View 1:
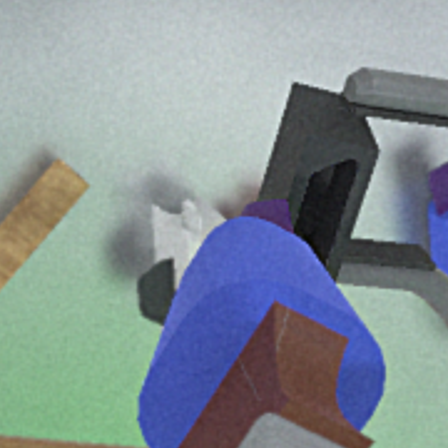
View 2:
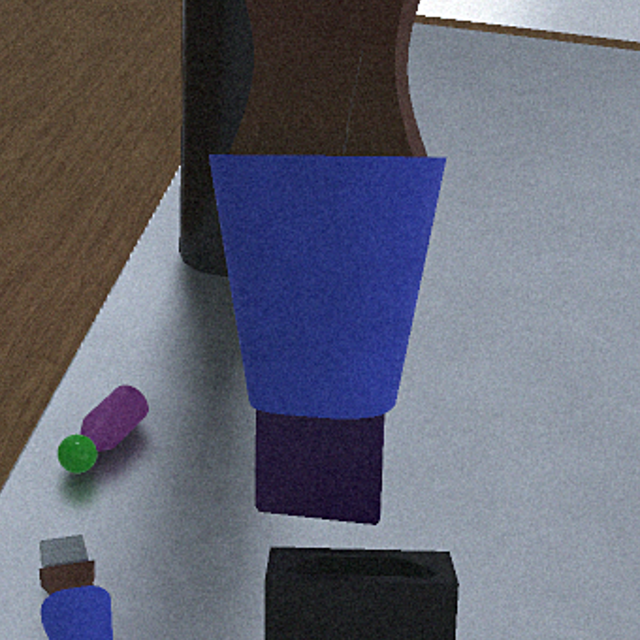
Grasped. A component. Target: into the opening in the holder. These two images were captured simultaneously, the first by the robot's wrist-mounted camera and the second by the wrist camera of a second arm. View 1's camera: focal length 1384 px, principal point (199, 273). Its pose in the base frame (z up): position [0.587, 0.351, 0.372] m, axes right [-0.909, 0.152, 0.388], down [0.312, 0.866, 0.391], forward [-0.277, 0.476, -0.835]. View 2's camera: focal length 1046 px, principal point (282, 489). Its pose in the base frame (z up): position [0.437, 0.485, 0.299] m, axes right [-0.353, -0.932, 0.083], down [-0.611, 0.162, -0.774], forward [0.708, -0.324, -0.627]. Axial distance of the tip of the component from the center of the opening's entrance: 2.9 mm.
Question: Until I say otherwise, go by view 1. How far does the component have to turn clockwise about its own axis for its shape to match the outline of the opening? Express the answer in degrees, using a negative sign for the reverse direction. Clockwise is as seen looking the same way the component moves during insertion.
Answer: -15

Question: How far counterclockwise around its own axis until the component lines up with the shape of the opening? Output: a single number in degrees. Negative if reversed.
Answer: 15
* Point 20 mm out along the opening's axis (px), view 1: (336, 276)
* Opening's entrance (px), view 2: (360, 564)
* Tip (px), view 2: (320, 513)
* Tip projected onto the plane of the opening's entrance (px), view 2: (320, 534)

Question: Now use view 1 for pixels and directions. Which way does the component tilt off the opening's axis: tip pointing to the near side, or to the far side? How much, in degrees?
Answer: 0°
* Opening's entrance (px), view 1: (320, 215)
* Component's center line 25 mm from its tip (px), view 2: (325, 316)

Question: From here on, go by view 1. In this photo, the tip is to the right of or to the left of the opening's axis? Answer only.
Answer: Left

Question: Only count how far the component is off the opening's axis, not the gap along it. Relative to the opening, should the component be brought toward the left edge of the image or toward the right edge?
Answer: It should be brought toward the right edge.
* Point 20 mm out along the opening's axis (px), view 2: (366, 400)
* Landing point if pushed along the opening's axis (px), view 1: (241, 230)
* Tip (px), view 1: (243, 238)
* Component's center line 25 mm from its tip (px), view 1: (252, 320)
